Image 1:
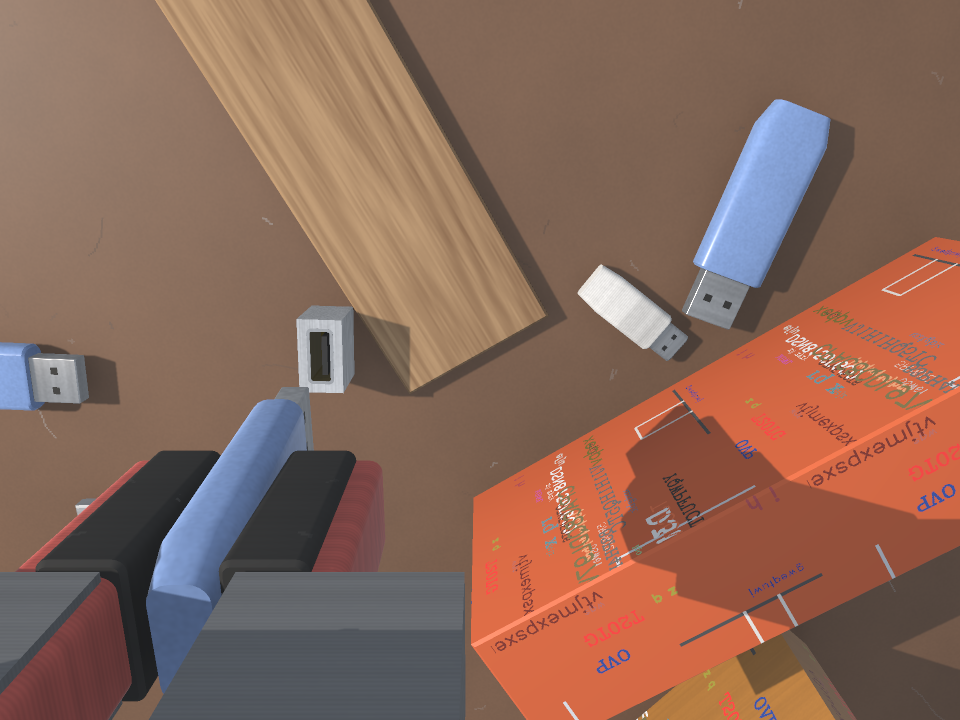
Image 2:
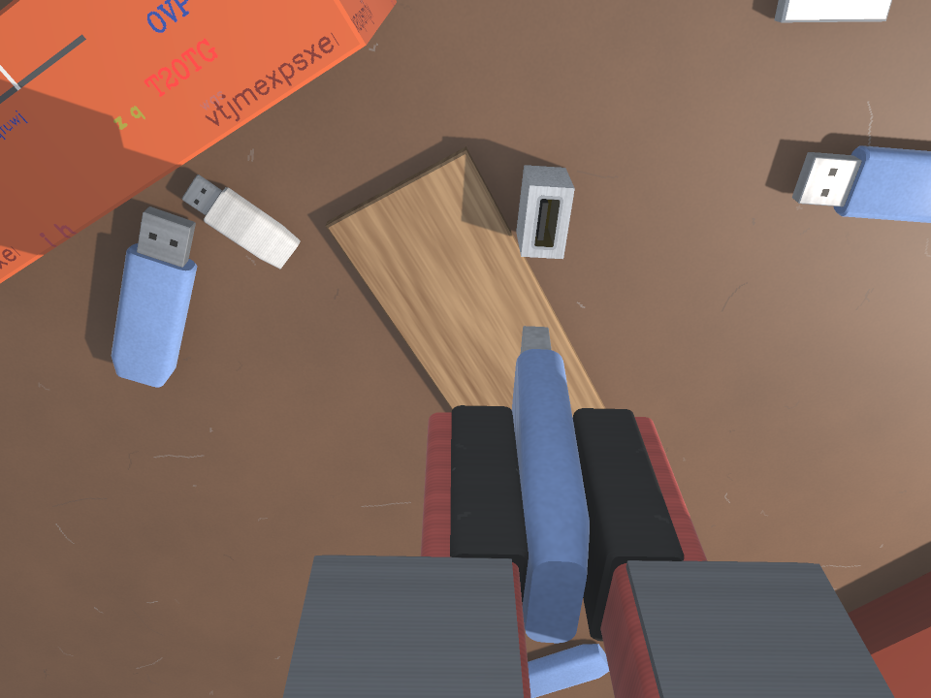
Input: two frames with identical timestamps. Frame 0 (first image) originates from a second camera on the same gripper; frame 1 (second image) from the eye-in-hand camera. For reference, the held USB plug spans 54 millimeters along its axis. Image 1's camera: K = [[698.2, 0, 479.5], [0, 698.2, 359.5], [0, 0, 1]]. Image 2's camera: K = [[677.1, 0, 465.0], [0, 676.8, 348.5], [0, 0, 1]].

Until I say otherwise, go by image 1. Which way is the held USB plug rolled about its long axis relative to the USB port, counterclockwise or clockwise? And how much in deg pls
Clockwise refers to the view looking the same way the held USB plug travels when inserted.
counterclockwise, 2°
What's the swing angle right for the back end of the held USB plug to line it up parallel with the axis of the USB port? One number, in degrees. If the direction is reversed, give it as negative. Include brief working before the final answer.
Tip at (298, 420)
50 mm back along its center line: (197, 621)
If it were straight, that would be at (169, 607)
The difference has a component of 26.5 px right
At about 10.27 px/mm, that's 26.5 / 10.27 = 2.6 mm
Its back end leans asin(2.6 / 50) = 3° that way, so its tip points left
=> -3
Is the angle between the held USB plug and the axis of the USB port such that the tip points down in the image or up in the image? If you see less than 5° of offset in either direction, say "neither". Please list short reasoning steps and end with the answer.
Tip at (298, 420)
50 mm back along its center line: (197, 621)
If it were straight, that would be at (169, 607)
The difference has a component of 14.5 px down in the image
At about 8.9 px/mm, that's 14.5 / 8.9 = 1.6 mm
Its back end leans asin(1.6 / 50) = 2° that way, so its tip points up in the image
=> neither
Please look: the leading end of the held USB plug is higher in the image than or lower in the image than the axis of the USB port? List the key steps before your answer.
Tip at (298, 420), USB port at (320, 356)
Gap along the axis ≈ 52.5 mm
Pushed straight in, it lands at (353, 340)
Its miss has a component of 16.5 px up in the image
Scale that way ≈ 4.05 px/mm
Offset = 16.5 / 4.05 = 4.1 mm
=> higher
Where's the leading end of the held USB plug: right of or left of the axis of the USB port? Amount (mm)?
right, 8.1 mm
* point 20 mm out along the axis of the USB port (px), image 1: (299, 382)
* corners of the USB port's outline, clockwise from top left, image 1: (309, 331), (329, 332), (330, 381), (311, 380)
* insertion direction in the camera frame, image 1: [0.00, -0.28, 0.96]
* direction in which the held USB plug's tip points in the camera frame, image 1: [-0.05, -0.31, 0.95]
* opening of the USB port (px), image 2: (547, 223)
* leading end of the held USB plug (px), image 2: (532, 355)
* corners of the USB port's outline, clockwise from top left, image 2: (540, 198), (560, 199), (553, 247), (534, 246)
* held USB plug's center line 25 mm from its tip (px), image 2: (540, 442)
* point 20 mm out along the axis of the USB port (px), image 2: (557, 258)
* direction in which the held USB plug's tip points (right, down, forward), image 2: [0.04, -0.51, 0.86]
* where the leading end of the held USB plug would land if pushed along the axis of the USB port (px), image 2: (512, 238)
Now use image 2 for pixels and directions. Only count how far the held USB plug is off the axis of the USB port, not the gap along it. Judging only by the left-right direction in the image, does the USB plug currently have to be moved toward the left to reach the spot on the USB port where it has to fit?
No
